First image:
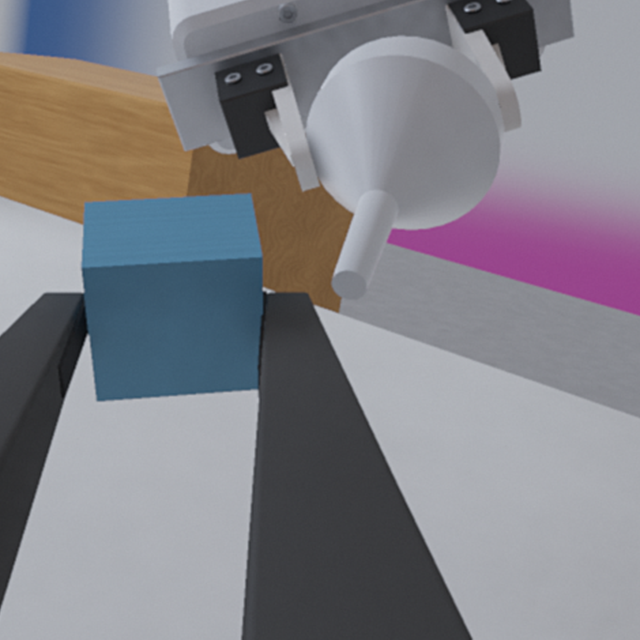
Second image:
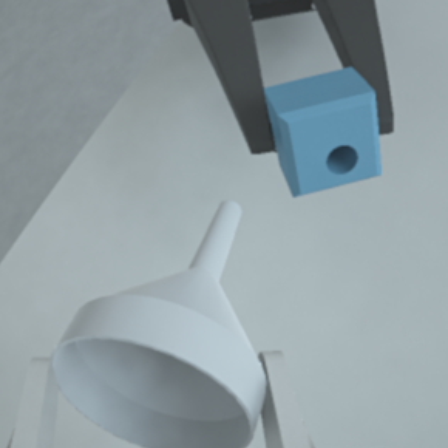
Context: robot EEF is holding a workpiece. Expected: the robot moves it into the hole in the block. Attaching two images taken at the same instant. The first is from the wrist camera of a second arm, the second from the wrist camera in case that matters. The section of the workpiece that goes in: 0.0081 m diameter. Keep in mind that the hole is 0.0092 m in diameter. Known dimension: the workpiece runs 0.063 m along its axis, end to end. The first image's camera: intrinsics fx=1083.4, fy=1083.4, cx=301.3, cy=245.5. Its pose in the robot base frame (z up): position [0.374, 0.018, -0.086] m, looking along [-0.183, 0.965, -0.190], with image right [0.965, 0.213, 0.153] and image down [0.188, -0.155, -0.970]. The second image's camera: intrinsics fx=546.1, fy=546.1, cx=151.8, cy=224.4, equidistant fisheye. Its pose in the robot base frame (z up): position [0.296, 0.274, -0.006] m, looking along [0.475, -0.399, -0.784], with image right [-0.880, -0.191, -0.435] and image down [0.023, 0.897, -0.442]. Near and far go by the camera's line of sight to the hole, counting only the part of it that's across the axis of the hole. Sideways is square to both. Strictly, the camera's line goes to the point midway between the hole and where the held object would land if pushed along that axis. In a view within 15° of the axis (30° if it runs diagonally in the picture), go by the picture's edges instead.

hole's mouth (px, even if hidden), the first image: [163, 275]
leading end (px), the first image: [349, 285]
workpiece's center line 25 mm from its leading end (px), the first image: [376, 212]
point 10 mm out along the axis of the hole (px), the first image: [162, 242]
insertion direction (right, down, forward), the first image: [0.13, 0.56, -0.82]
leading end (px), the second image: [229, 209]
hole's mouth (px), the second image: [342, 160]
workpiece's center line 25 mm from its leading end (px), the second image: [203, 273]
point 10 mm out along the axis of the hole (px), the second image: [353, 179]
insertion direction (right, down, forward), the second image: [-0.02, -0.59, 0.81]
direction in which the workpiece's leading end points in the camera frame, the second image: [0.35, -0.63, 0.69]
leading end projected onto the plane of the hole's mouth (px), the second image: [229, 206]
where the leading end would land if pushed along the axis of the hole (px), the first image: [350, 289]
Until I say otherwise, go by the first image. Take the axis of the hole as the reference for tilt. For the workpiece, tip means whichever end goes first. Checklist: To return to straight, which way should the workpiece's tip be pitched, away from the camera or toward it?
The tip should be pitched 3° away from the camera.
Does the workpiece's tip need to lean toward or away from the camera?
It needs to lean away from the camera.
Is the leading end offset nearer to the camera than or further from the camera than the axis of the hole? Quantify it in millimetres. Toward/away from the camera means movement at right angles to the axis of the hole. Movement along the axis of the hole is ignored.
10.2 mm further
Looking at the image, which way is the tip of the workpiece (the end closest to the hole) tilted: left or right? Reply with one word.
left
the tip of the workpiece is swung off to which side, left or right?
left
